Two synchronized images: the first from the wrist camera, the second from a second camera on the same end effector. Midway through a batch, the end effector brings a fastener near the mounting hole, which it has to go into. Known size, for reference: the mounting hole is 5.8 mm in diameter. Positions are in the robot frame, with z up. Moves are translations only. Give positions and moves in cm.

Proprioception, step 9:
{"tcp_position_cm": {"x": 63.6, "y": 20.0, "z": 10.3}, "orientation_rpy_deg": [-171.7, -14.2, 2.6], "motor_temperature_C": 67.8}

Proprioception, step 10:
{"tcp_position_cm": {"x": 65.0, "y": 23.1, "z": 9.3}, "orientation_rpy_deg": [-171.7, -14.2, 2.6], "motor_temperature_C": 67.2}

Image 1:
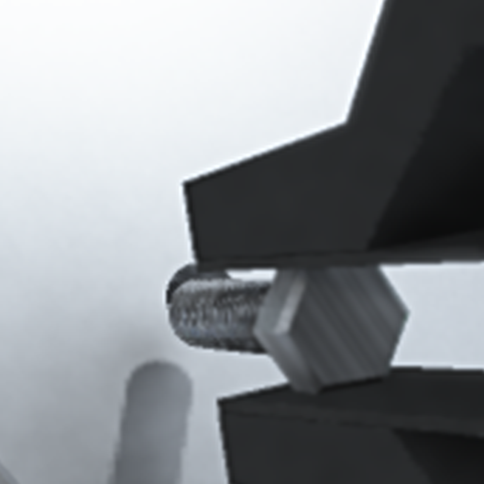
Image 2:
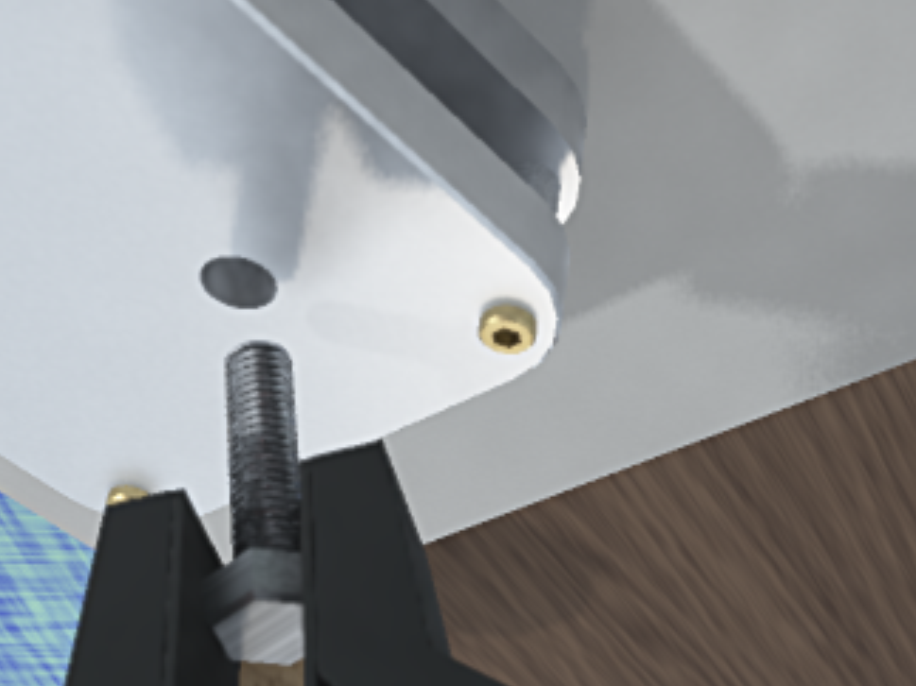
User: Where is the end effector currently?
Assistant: {"x": 65.0, "y": 23.1, "z": 9.3}

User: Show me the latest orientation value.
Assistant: [-171.7, -14.2, 2.6]

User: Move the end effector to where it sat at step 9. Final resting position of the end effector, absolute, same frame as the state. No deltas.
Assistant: {"x": 63.6, "y": 20.0, "z": 10.3}

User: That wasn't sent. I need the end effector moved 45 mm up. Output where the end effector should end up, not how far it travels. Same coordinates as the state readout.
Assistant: {"x": 65.0, "y": 23.1, "z": 13.8}
